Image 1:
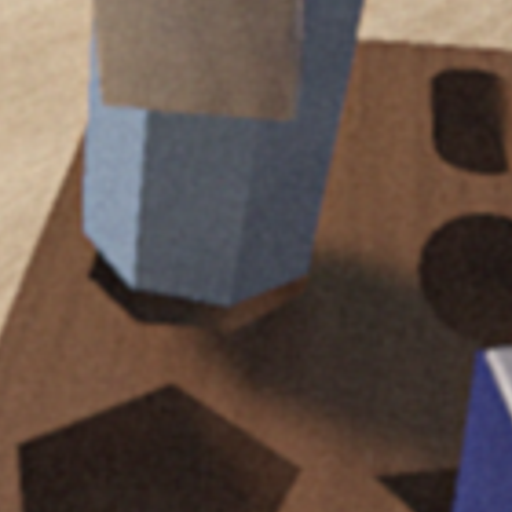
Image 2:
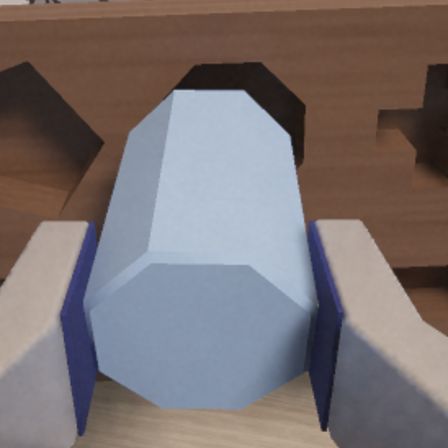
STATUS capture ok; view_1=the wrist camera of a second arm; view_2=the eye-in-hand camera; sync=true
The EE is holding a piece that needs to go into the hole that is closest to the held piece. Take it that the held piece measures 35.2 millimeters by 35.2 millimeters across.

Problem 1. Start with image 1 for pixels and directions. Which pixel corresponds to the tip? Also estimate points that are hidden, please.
(202, 227)

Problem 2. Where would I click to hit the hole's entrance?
(200, 255)

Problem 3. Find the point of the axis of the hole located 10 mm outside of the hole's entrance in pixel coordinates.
(198, 207)

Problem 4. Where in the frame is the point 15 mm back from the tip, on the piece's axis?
(211, 151)

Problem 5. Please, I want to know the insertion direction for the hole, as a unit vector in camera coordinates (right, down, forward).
[0.01, 0.74, 0.68]

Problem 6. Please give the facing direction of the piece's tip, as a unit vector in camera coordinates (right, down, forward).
[-0.12, 0.69, 0.71]

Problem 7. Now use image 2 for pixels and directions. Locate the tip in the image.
(209, 159)

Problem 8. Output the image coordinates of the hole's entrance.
(229, 137)

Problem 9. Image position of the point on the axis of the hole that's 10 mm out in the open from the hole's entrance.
(231, 153)

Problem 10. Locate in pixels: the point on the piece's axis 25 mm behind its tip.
(206, 226)

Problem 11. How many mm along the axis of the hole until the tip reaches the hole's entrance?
10 mm

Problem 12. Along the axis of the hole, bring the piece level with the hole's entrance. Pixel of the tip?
(209, 143)

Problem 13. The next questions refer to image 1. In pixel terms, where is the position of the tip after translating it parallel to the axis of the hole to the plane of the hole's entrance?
(203, 275)

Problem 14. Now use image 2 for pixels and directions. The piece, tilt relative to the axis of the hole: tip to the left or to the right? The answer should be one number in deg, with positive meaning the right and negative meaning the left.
3

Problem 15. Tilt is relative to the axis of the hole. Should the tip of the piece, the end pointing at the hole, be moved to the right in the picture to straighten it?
No

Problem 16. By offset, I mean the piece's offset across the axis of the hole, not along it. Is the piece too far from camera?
Yes

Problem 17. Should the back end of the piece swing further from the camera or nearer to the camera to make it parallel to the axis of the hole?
Nearer
